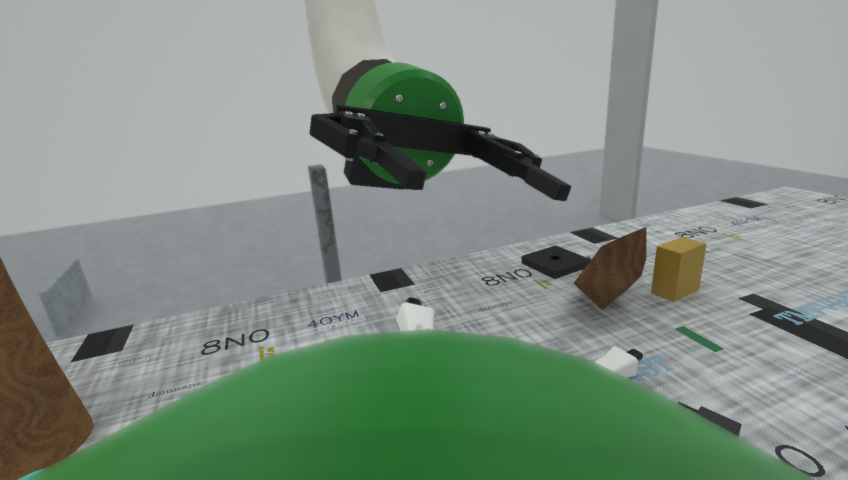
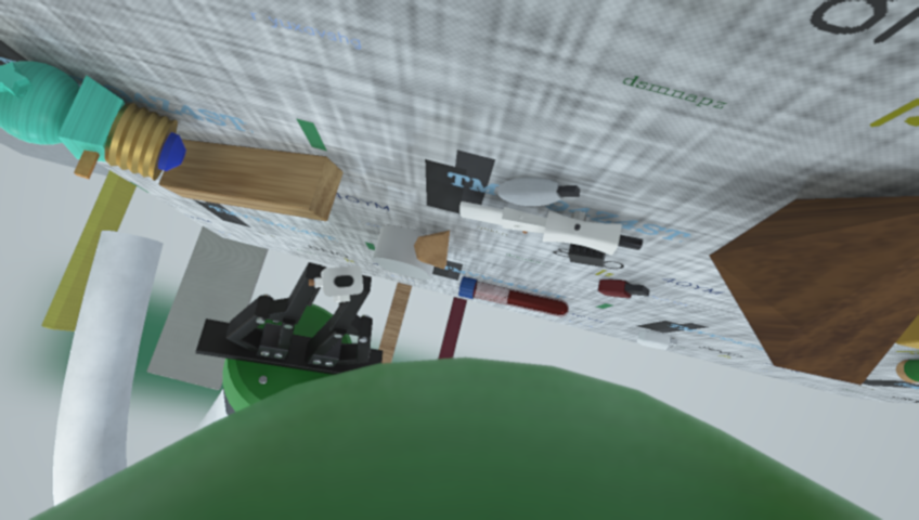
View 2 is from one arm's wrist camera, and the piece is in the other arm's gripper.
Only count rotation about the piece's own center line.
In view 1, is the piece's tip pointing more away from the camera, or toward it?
Away

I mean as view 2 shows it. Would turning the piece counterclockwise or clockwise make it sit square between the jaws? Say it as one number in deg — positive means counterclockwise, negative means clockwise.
-19
